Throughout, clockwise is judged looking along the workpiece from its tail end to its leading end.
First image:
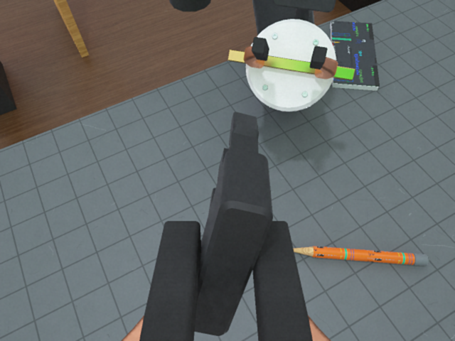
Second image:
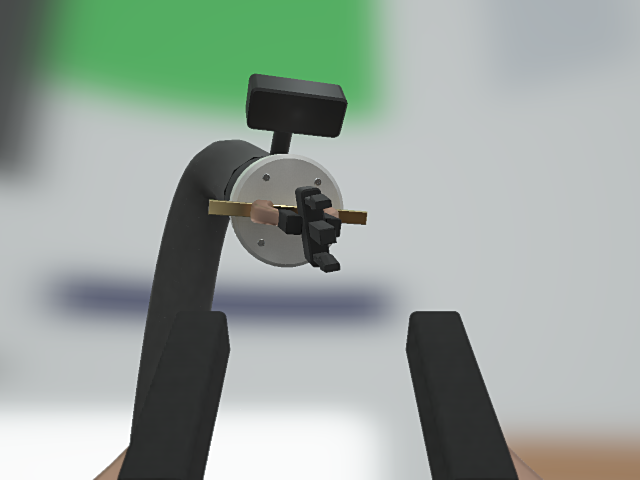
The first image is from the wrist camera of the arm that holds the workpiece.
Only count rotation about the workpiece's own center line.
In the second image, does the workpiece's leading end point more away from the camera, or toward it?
Toward
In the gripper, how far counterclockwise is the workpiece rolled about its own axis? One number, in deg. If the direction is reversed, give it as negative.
-14
